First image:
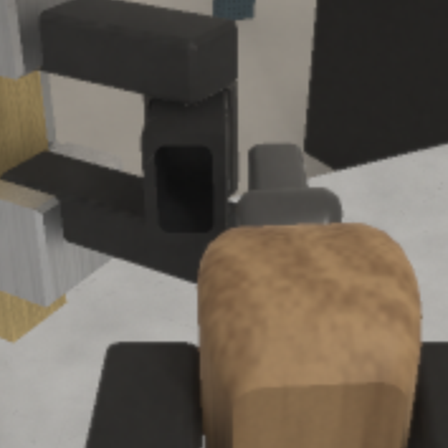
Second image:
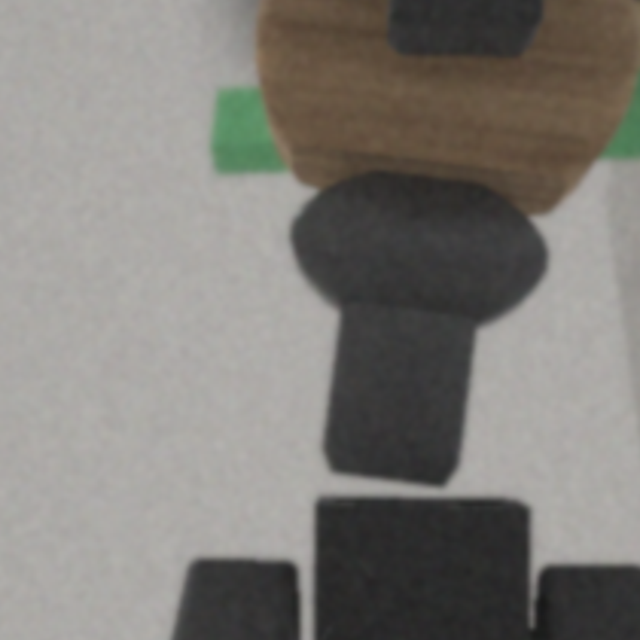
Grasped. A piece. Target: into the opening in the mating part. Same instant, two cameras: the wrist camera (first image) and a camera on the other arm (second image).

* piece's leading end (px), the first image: (273, 176)
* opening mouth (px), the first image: (184, 190)
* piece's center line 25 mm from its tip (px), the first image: (287, 281)
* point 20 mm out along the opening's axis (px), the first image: (175, 257)
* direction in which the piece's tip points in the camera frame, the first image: [-0.06, -0.59, 0.81]
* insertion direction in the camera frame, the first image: [0.00, -0.49, 0.87]
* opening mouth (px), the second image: (419, 500)
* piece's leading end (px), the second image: (386, 481)
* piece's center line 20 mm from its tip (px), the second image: (411, 295)
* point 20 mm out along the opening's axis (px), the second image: (422, 288)
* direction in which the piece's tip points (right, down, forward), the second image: [-0.13, 0.99, -0.08]
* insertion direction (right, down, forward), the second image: [-0.01, 1.00, -0.02]
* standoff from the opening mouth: 1.0 mm
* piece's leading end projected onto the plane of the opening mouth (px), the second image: (386, 491)
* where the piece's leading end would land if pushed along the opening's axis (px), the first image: (273, 173)

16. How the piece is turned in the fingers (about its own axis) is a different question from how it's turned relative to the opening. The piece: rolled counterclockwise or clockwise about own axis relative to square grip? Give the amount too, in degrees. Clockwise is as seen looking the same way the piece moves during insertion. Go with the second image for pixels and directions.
0 degrees

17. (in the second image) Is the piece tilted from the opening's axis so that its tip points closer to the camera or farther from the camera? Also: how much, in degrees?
4 degrees closer

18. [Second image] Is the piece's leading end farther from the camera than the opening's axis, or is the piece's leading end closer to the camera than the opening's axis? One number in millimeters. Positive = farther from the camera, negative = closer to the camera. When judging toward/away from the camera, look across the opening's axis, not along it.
13.6

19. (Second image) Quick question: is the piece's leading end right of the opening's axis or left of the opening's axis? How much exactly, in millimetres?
3.3 mm left

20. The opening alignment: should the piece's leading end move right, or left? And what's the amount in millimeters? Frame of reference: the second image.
3.3 mm right

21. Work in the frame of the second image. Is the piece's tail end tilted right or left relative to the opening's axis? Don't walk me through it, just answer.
right

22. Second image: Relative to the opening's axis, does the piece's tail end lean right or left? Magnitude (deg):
7 degrees right
